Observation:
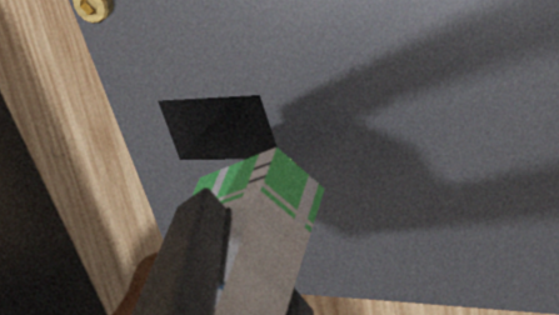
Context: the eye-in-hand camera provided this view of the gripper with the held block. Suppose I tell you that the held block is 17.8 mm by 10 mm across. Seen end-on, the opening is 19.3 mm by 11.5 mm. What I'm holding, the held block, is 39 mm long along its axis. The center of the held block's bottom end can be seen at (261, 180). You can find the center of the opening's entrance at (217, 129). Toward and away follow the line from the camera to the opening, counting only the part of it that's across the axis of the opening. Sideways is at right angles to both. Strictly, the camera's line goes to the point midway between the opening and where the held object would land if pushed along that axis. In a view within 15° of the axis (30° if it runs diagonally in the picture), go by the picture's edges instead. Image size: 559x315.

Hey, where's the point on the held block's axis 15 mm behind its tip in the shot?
(227, 268)
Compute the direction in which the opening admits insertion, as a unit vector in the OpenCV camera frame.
[0.43, -0.40, 0.81]
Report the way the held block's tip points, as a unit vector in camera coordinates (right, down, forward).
[0.33, -0.65, 0.68]
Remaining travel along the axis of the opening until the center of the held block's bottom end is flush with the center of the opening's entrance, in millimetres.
7.0 mm
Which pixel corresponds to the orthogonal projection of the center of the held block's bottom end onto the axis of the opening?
(197, 153)
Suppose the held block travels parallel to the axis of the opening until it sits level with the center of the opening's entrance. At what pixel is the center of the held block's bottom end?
(279, 154)
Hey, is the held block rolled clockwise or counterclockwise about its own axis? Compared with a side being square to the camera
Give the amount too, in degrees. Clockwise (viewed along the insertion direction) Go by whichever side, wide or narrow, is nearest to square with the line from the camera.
clockwise, 31.4 deg
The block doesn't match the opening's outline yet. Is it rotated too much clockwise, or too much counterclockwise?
It's rotated too much counterclockwise.
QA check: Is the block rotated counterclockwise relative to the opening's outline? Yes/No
Yes
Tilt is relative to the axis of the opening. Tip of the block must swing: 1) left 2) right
2
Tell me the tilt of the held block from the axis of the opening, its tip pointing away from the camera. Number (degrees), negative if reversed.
-11.7
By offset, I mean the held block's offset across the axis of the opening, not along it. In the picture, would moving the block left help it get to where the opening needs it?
Yes
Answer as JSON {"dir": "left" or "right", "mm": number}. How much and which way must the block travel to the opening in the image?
{"dir": "left", "mm": 10.0}
